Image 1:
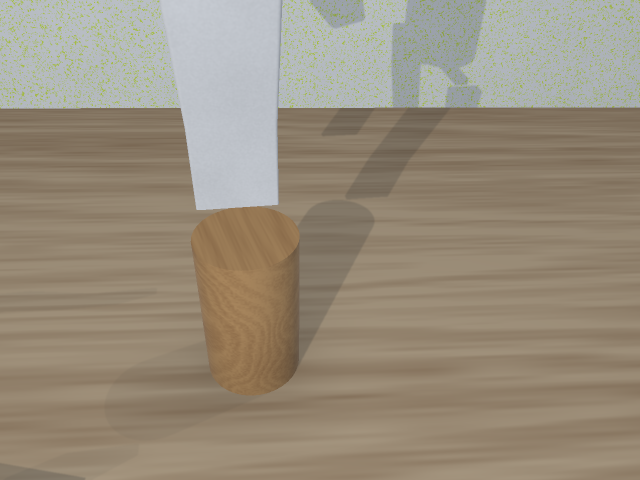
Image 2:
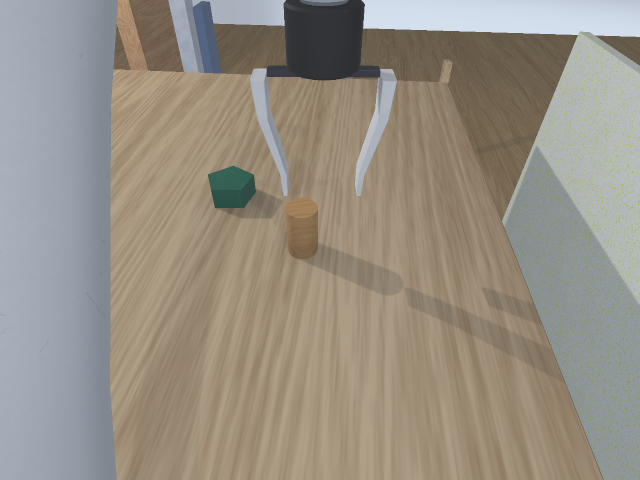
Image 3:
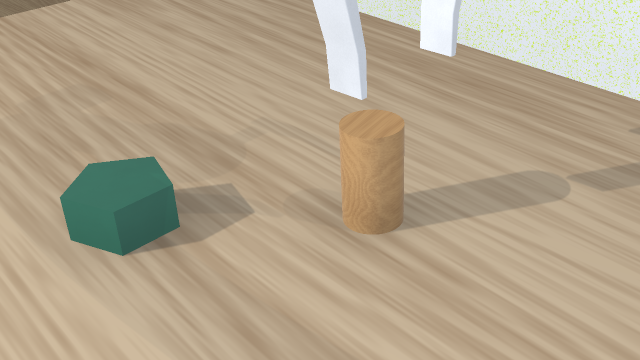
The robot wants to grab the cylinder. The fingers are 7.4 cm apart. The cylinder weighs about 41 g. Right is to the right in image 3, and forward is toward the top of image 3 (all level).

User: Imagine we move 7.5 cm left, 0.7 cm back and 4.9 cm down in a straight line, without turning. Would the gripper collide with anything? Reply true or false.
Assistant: false
